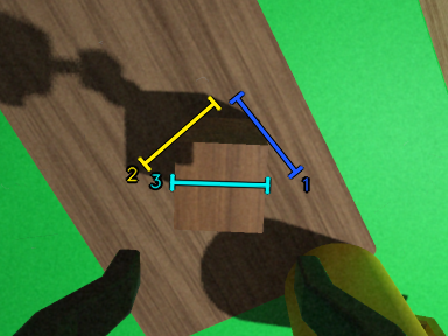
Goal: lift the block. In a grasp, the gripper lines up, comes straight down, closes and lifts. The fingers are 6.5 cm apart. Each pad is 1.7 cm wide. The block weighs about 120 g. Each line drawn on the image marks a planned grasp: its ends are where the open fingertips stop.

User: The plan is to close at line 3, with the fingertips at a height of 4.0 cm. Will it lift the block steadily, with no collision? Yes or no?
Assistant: Yes
